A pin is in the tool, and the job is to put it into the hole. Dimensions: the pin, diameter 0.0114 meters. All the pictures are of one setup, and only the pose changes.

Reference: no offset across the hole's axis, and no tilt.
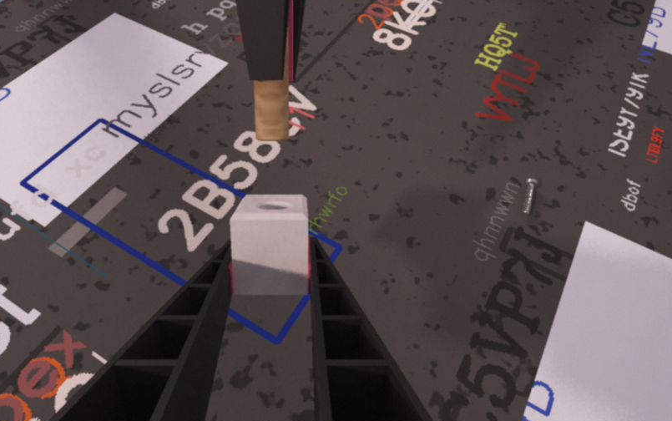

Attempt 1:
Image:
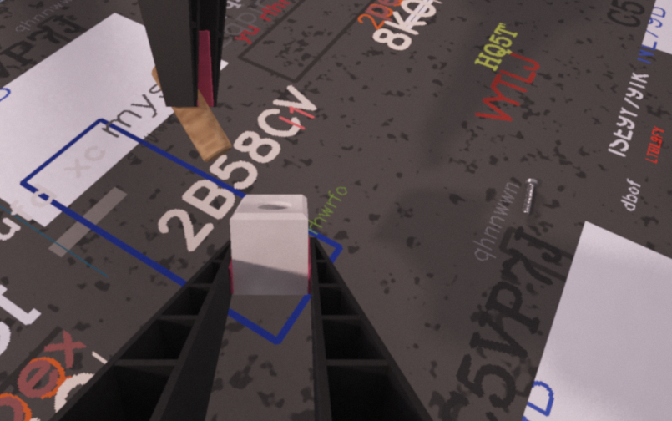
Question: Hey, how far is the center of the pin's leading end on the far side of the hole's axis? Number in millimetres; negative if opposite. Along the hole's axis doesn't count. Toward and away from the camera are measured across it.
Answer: +7.8
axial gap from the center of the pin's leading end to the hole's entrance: 17.1 mm

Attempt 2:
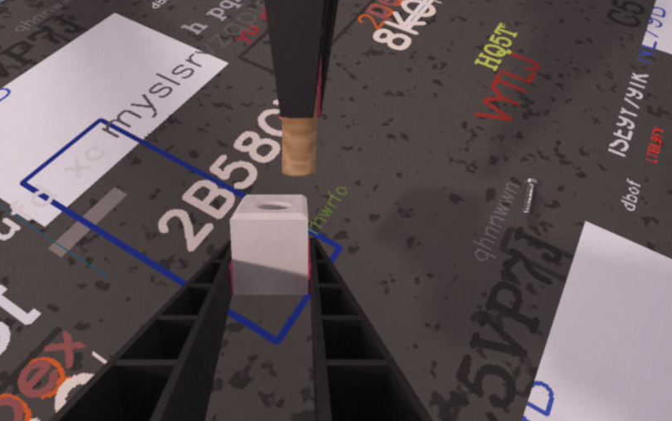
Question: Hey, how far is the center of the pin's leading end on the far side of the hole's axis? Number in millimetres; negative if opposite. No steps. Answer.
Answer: -2.3
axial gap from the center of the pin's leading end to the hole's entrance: 11.5 mm

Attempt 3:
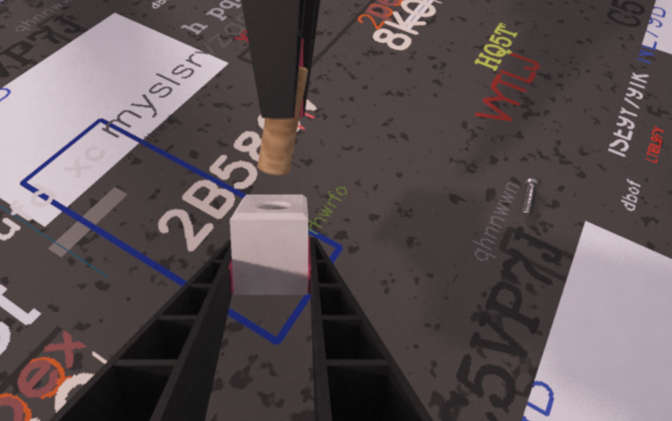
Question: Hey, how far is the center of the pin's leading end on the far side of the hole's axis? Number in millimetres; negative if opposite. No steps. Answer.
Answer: +2.2
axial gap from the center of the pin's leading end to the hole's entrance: 11.8 mm

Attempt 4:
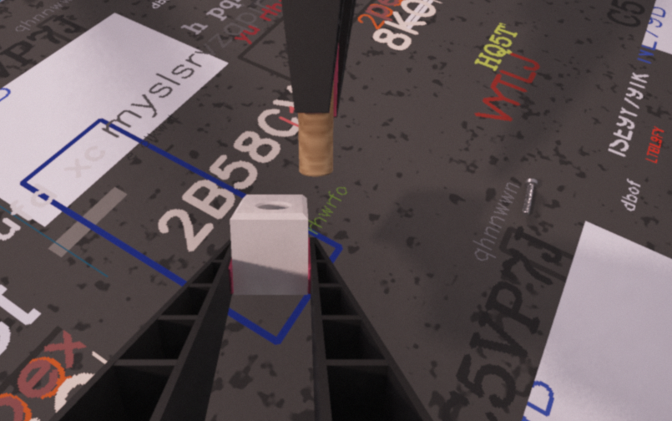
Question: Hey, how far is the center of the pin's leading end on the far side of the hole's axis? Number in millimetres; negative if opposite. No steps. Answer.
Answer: -3.9
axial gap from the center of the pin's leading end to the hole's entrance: 12.2 mm

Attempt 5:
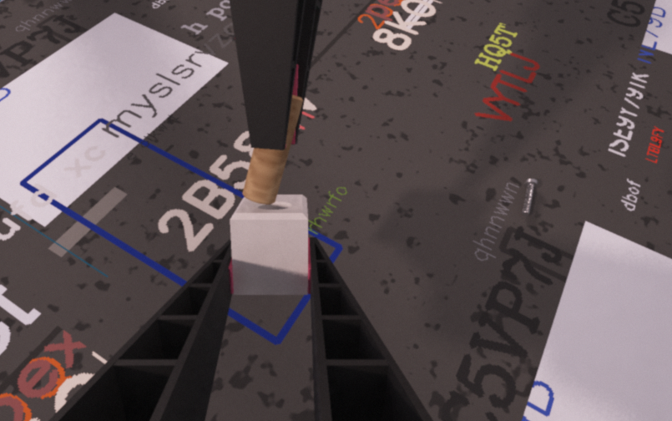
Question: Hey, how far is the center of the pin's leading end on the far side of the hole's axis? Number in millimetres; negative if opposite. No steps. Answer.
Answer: -6.2
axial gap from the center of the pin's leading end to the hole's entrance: 3.7 mm

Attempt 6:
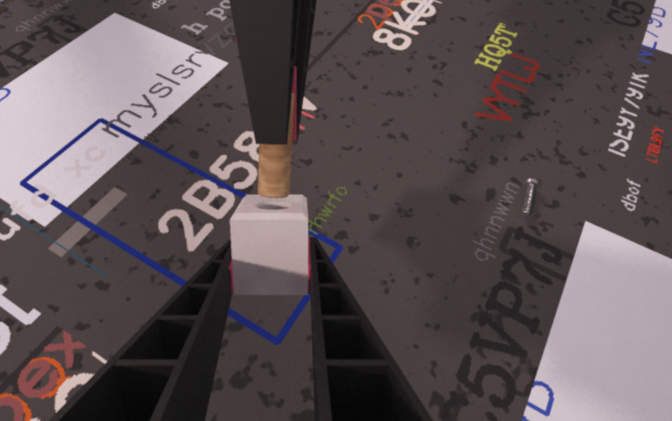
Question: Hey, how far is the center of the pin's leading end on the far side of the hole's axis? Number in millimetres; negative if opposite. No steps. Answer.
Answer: +2.5
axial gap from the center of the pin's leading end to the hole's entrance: 3.1 mm

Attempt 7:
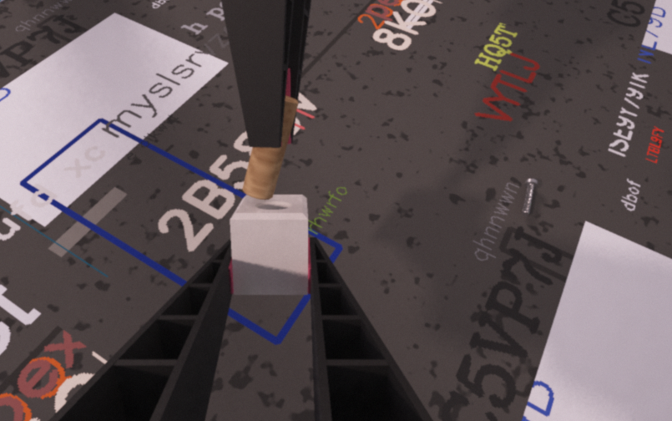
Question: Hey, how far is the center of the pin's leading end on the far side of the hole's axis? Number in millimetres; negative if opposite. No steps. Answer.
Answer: +4.7
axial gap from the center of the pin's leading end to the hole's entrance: 3.2 mm
